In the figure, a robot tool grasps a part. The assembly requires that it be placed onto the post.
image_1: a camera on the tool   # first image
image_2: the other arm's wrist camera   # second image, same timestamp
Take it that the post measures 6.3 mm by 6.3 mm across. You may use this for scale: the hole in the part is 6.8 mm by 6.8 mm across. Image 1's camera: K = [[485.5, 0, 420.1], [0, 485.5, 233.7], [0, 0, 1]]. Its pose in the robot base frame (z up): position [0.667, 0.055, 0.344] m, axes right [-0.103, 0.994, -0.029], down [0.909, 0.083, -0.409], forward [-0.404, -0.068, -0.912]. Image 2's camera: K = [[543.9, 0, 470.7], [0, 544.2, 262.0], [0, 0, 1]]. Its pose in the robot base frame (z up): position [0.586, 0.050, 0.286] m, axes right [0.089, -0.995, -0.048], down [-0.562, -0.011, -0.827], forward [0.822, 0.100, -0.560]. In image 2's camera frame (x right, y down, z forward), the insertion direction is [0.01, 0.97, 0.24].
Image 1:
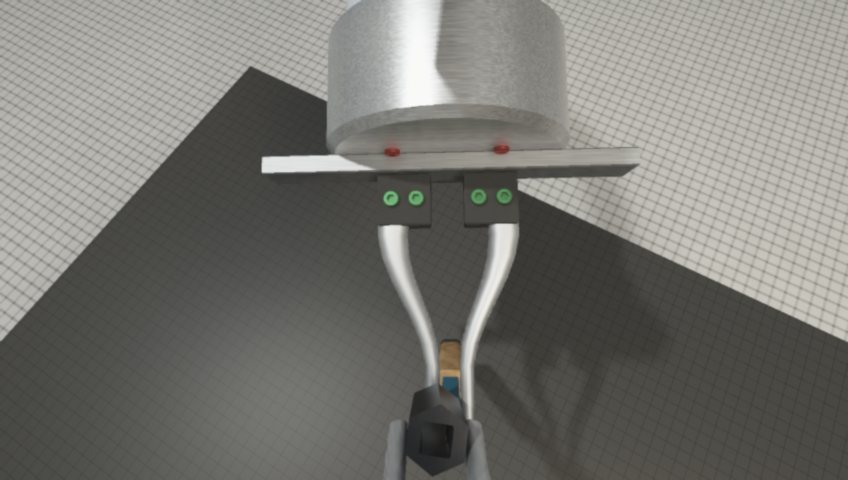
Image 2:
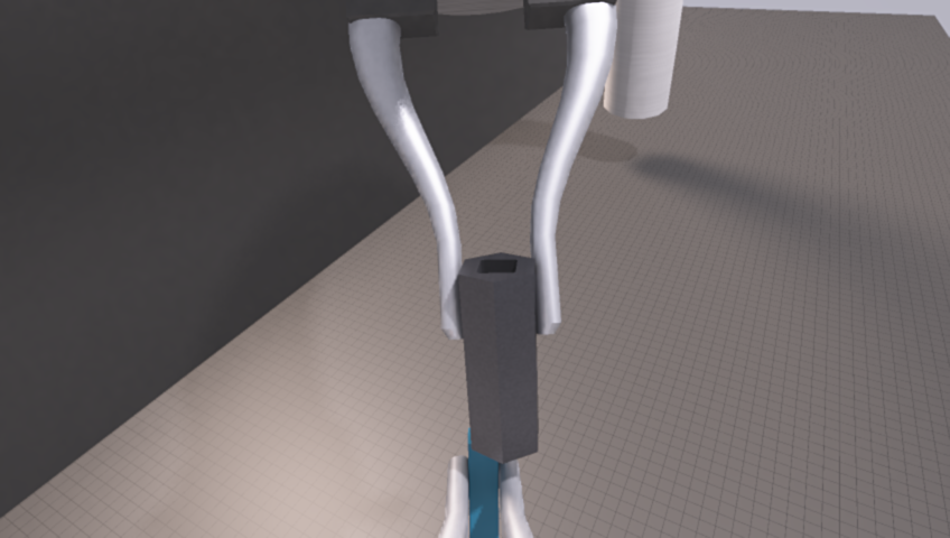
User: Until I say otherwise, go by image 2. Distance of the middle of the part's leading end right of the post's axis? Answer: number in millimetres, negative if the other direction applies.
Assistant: 4.7

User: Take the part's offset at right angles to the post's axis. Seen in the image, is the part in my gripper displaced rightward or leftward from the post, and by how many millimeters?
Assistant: Rightward, 4.7 mm

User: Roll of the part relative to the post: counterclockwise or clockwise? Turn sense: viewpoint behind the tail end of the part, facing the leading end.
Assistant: clockwise

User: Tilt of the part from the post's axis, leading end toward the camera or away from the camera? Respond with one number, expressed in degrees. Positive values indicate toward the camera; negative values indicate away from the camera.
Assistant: -6

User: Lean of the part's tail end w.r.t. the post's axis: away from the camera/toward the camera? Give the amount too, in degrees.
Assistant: 6° toward

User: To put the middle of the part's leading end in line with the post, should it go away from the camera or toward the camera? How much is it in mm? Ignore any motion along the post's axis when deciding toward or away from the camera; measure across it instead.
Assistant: 5.5 mm away

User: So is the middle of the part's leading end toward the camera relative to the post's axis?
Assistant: yes

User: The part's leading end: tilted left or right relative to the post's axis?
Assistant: right
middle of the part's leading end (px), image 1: (434, 409)
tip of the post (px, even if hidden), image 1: (450, 426)
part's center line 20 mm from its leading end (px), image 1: (435, 423)
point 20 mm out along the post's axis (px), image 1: (450, 452)
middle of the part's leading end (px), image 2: (505, 439)
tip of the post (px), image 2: (483, 435)
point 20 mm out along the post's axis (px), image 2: (482, 346)
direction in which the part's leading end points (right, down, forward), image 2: [0.06, 0.94, 0.34]
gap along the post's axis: 2.5 mm
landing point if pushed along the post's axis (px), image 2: (505, 450)
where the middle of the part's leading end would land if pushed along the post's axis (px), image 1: (434, 406)

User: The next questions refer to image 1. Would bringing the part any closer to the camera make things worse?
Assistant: Yes

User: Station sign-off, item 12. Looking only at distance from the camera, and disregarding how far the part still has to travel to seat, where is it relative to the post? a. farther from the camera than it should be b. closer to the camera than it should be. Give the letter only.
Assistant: b
